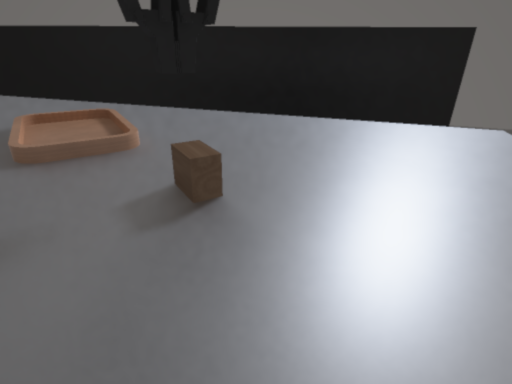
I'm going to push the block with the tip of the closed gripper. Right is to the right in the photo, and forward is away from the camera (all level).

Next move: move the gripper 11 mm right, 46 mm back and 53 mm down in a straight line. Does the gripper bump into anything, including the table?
Yes.
